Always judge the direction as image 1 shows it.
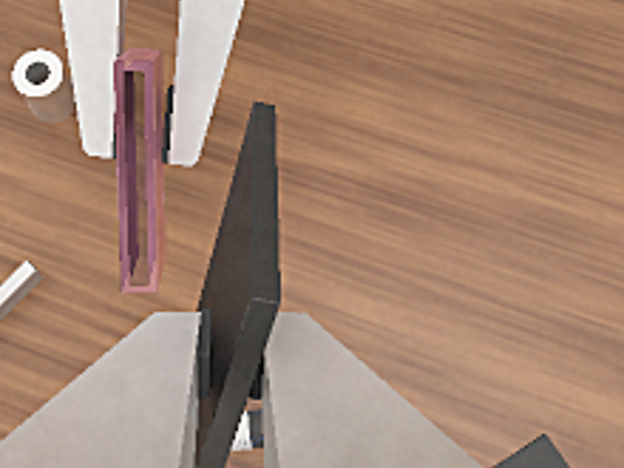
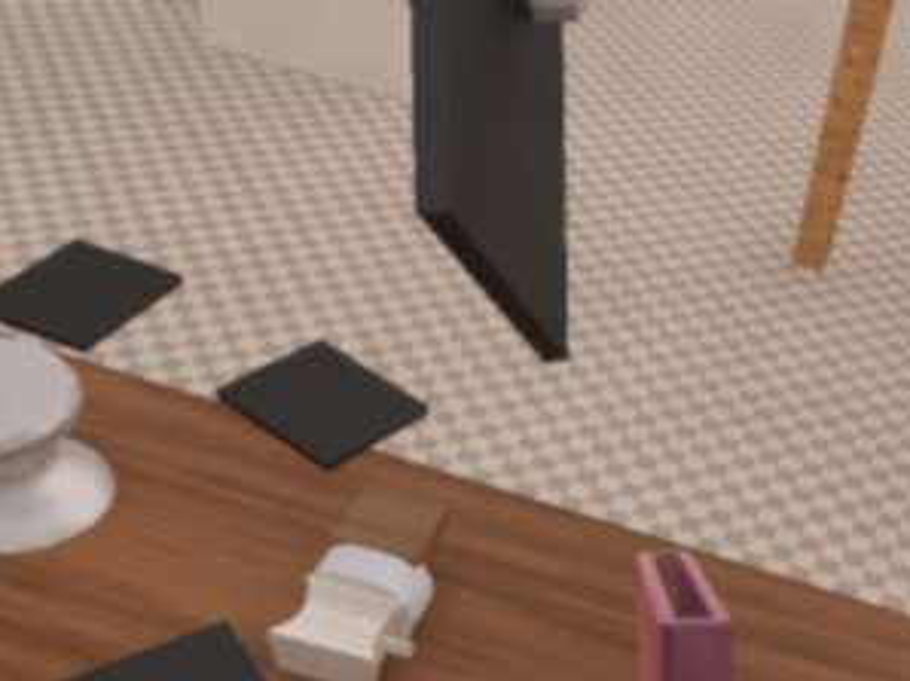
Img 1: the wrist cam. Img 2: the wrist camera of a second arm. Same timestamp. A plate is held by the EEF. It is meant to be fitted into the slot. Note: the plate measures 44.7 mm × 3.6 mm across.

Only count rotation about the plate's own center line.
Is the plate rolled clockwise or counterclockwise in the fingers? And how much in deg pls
13.0° clockwise
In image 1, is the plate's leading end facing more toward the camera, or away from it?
Away
